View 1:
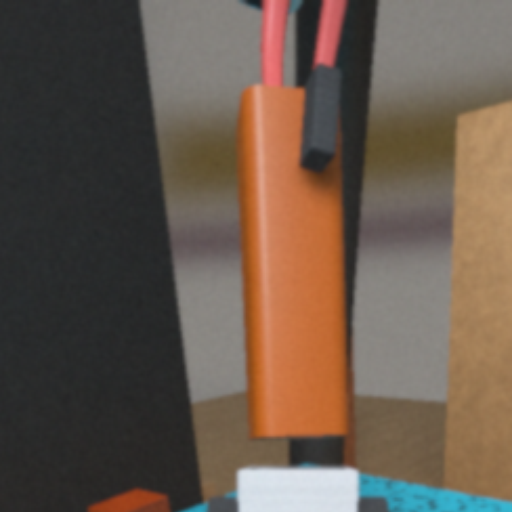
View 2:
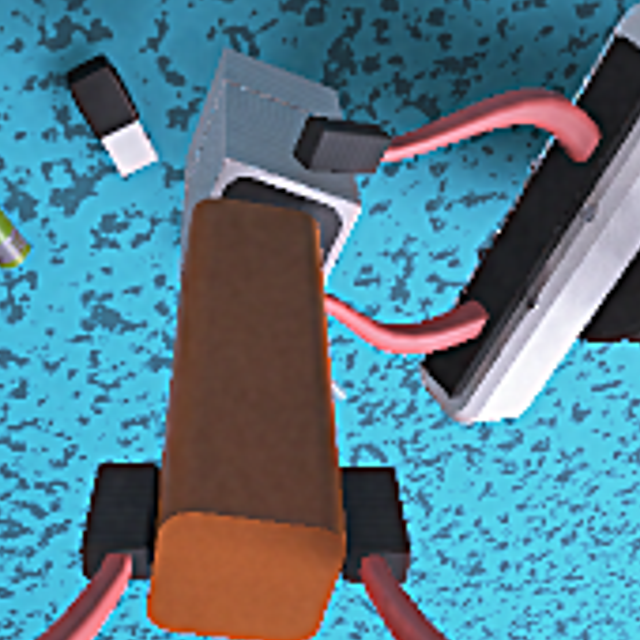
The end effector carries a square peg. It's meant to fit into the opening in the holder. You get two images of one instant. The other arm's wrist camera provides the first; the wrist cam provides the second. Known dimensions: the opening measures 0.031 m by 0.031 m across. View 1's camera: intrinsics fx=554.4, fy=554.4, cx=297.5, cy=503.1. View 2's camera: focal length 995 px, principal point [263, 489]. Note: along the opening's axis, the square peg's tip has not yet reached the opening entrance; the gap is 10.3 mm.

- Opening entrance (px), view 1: [297, 468]
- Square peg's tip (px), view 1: [296, 437]
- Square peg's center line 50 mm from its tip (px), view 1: [291, 285]
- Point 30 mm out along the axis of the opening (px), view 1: [297, 376]
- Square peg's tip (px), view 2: [248, 261]
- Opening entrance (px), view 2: [267, 245]
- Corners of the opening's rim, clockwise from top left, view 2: [231, 169], [349, 212], [300, 314], [189, 278]
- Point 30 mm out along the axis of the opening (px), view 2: [272, 310]
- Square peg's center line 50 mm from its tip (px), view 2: [246, 389]
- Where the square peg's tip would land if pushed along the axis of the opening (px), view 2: [247, 240]
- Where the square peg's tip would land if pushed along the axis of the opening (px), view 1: [296, 468]
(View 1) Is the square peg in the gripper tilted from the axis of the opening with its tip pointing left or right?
Right
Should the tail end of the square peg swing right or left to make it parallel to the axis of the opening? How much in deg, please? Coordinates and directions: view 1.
Right, 2°
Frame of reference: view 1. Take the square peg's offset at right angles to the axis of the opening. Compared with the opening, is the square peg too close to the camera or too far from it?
Too far
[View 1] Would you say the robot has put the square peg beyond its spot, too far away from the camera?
Yes
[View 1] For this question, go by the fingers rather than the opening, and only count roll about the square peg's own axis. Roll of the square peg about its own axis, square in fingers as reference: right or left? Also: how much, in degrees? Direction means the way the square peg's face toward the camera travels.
Left, 9°
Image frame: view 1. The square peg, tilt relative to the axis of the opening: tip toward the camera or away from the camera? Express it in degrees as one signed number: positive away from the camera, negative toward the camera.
-1
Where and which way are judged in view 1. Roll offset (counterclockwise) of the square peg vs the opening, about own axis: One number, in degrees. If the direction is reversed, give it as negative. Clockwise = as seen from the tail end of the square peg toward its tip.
11
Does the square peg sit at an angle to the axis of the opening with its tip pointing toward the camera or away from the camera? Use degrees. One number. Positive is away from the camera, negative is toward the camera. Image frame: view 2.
-2
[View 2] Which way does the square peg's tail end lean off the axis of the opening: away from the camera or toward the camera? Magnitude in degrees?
Away, 2°
